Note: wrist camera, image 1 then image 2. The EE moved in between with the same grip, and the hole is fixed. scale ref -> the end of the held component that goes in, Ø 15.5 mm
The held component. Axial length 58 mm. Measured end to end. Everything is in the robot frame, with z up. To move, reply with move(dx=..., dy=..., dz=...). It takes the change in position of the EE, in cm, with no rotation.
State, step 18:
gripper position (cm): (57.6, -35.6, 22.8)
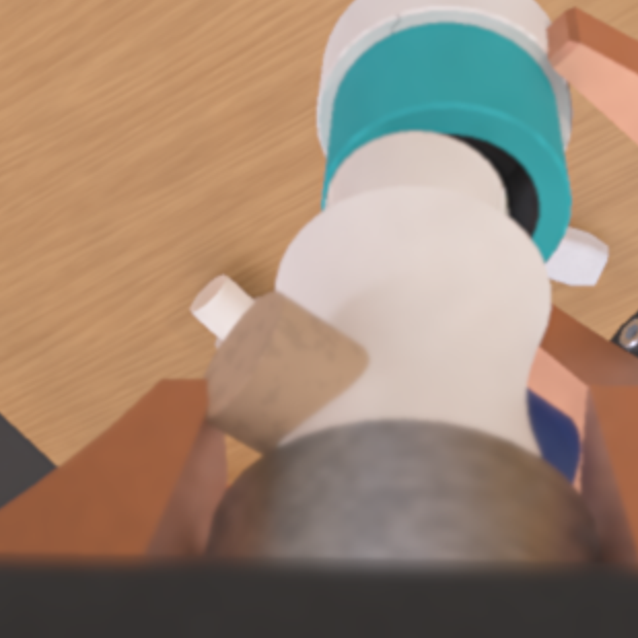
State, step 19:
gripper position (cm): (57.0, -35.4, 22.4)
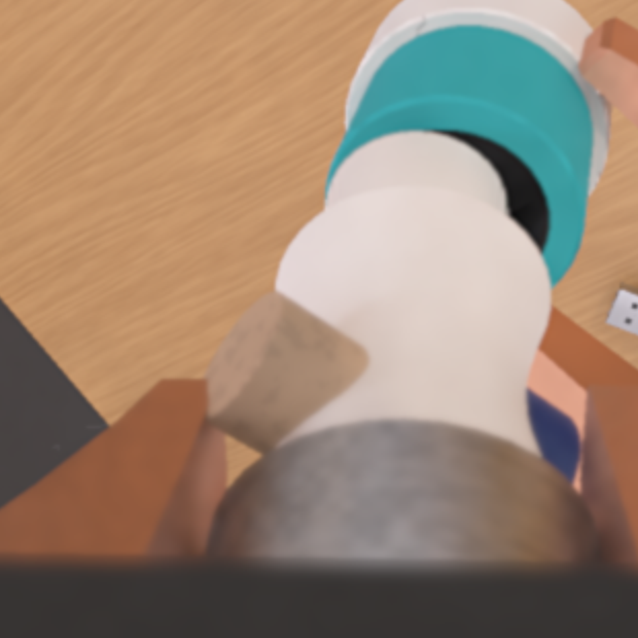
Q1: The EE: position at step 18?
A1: (57.6, -35.6, 22.8)

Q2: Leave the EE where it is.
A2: move(dx=0.0, dy=0.0, dz=0.0)
